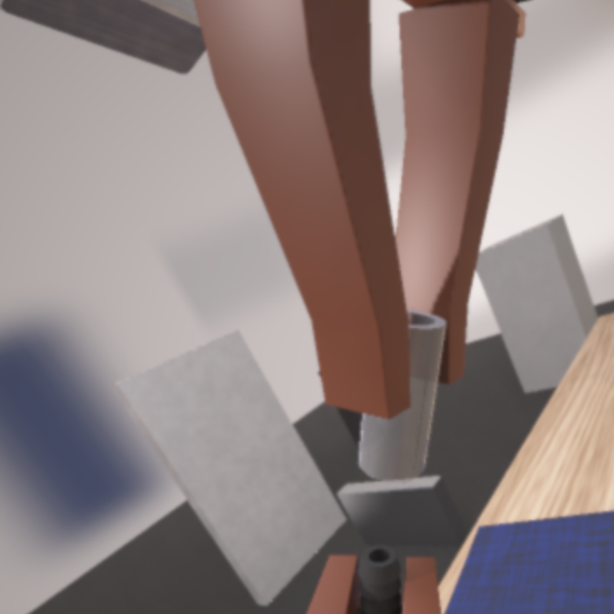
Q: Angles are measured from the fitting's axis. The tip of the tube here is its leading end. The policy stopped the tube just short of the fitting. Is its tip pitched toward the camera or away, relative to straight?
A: Its tip is pitched away from the camera.
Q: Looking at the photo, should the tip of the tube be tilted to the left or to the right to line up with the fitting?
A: To the right.
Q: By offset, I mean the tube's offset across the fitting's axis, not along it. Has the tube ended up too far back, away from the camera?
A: Yes
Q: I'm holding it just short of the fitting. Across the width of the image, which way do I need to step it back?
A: To the left.
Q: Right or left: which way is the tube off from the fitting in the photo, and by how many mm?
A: Right, 4.0 mm
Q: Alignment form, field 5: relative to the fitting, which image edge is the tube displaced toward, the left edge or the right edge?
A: Right edge
